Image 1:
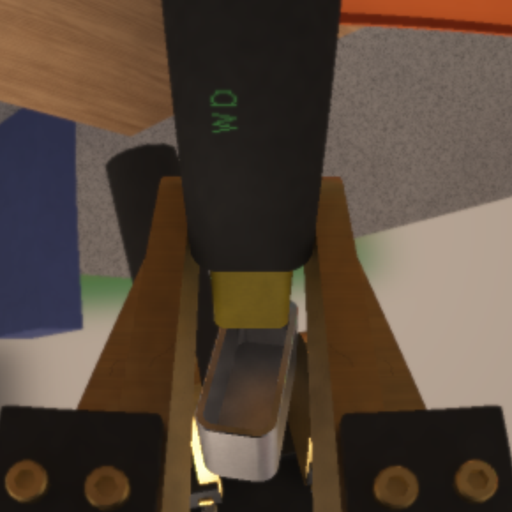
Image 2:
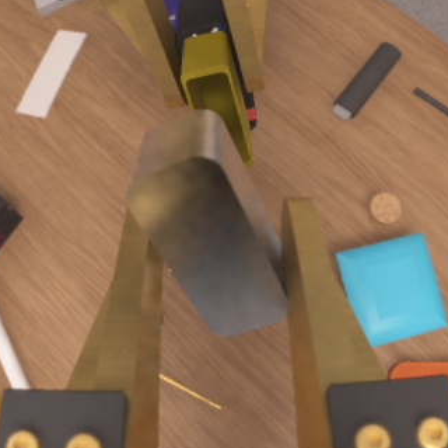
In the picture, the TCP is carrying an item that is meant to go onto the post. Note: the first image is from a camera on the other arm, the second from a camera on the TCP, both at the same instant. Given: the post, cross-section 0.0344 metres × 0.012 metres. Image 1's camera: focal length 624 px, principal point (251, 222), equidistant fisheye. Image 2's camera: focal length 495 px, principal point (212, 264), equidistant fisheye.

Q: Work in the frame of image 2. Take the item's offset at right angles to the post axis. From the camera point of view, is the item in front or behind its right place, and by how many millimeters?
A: In front, 6 mm

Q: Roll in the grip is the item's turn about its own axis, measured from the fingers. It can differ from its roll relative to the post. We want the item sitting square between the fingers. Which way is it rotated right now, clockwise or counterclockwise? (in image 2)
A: Right now it's rotated counterclockwise, by 22.0°.

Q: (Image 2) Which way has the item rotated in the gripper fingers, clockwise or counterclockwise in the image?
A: Counterclockwise

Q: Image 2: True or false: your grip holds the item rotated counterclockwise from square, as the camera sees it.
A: True

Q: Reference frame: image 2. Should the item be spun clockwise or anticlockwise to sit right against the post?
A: clockwise

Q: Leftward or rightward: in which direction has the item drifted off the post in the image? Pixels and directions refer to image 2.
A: Leftward

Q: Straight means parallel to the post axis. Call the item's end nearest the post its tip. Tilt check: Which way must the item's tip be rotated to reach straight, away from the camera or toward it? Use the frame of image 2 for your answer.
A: The tip must be rotated 12.5° toward the camera.

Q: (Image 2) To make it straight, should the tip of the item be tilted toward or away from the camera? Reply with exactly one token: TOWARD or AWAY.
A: TOWARD

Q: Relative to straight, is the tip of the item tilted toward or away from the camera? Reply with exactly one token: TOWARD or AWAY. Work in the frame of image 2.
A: AWAY
